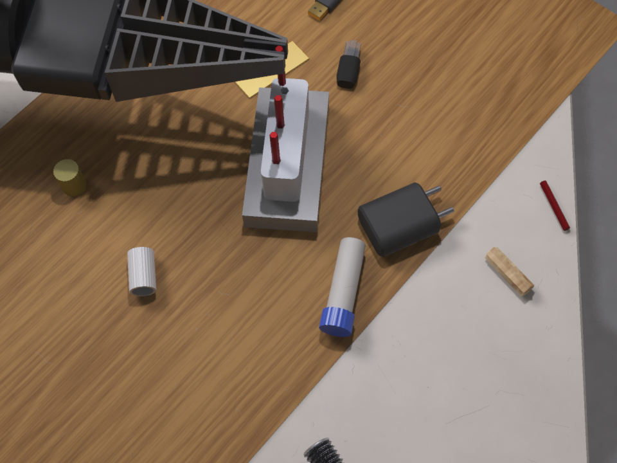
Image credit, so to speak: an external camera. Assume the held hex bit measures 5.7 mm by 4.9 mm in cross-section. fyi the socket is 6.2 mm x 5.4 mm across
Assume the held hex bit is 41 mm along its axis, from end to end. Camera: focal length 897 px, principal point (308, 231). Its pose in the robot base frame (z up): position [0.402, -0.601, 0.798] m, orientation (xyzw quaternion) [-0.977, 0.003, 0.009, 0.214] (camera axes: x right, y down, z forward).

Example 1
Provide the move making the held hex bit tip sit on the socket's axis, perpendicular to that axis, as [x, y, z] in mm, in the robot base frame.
[1.4, -0.8, 0.0]
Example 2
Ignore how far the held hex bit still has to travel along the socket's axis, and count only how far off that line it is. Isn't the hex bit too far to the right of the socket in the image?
No
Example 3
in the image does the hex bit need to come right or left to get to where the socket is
right
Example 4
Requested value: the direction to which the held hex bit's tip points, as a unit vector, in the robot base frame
[0.00, 0.00, -1.00]
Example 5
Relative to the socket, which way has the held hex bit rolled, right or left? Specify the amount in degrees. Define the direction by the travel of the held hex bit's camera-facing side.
Hard to tell from this view: somewhere between 32° left and 3° right. I'd look again from closer, or from another side.
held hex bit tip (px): (282, 83)
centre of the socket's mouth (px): (284, 90)
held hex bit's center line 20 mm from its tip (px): (280, 66)
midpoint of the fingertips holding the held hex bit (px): (285, 55)
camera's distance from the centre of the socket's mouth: 64.5 cm
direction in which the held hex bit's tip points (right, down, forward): [0.02, 0.41, 0.91]
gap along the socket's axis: 7.8 mm
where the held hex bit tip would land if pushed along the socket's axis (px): (282, 89)
